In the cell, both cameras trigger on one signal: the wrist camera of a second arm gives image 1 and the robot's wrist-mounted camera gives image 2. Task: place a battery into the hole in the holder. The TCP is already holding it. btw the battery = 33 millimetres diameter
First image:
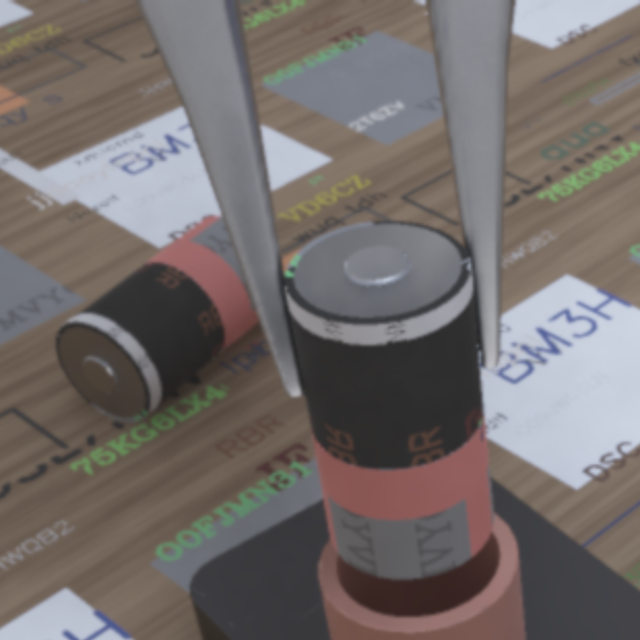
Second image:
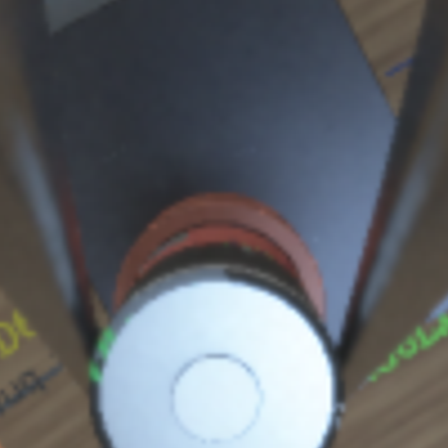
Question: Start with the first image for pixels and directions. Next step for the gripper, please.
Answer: It's lined up and straight, so push it straight in.
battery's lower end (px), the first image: [412, 523]
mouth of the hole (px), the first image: [418, 559]
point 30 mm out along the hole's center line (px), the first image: [402, 446]
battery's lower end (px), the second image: [218, 315]
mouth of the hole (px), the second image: [219, 307]
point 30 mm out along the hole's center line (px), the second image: [218, 336]
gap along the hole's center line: 0.0099 m
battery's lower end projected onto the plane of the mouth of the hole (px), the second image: [218, 306]
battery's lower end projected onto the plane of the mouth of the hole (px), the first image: [417, 559]
